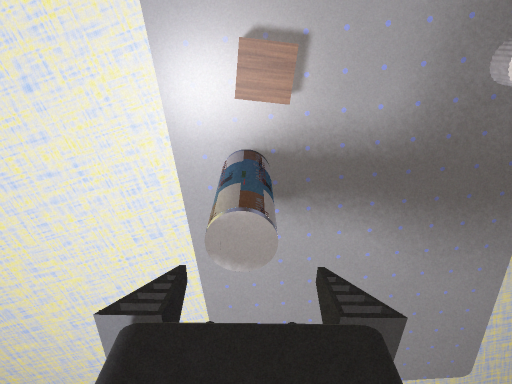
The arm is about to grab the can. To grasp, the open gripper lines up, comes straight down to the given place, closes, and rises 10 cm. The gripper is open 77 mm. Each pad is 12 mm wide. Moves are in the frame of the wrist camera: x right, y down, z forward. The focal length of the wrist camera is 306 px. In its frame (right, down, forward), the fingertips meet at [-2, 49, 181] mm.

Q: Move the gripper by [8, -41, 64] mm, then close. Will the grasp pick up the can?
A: No

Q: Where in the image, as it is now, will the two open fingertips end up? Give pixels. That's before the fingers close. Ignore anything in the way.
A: [214, 200] and [310, 201]

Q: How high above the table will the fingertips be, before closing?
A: 99 mm
